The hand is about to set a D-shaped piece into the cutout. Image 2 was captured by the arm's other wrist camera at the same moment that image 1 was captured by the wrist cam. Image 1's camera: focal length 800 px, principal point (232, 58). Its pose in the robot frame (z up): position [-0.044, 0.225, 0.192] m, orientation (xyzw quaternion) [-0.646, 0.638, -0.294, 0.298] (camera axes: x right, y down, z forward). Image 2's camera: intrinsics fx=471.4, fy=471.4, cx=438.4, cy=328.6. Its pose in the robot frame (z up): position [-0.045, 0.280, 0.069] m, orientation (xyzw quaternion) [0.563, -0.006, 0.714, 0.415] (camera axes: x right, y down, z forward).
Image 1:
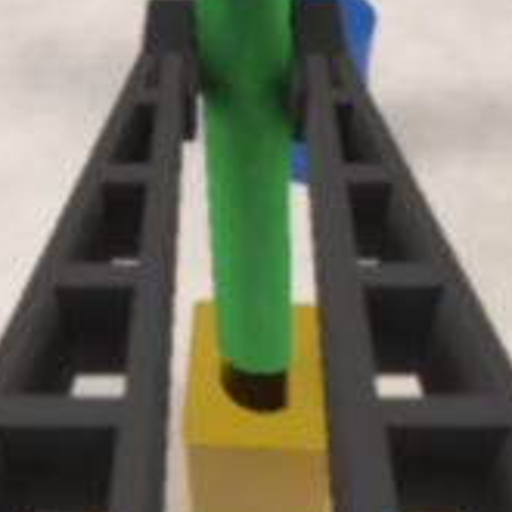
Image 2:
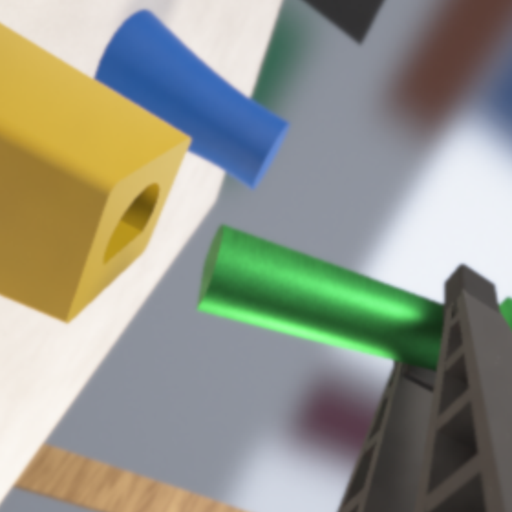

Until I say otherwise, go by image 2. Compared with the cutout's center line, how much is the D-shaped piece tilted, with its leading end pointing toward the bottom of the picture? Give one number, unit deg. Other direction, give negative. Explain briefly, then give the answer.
Leading end at (208, 267)
50 mm back along its center line: (425, 333)
If it were straight, that would be at (426, 379)
The difference has a component of 41.3 px toward the top of the picture
At about 4.25 px/mm, that's 41.3 / 4.25 = 9.7 mm
Its tail end leans asin(9.7 / 50) = 11° that way, so its leading end points toward the bottom of the picture
Final answer: 11

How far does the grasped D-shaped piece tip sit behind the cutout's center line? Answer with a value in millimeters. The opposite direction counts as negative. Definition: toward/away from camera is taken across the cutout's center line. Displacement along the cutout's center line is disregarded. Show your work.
Image 2: leading end at (208, 267), cutout at (132, 225)
Image 1: leading end at (262, 336), cutout at (263, 368)
Let g be the gap along the axis, d the offset away from image 2's camera, and s the offset downward in image 2
s ≈ 0.4 mm
In image 2 it looks 13.4 mm out along the axis: 0.98 g + 0.22 d = 13.4
In image 1 it looks 5.4 mm out along the axis: 0.48 g + 0.73 d - 0.49 s = 5.4
Solving: g = 14.0 mm, d = -1.6 mm
Final answer: -1.6

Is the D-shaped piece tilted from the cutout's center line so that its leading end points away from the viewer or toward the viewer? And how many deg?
toward, 11 deg
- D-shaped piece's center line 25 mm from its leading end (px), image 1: (259, 222)
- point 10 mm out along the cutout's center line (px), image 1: (265, 341)
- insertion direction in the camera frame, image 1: [0.00, 0.76, 0.65]
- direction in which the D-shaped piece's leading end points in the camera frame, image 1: [0.04, 0.91, 0.42]
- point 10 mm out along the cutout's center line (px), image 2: (188, 254)
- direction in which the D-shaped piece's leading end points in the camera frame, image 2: [-0.80, -0.25, -0.55]
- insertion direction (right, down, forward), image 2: [-0.81, -0.46, -0.37]
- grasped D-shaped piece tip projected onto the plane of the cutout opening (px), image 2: (129, 226)
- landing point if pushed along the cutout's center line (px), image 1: (260, 375)
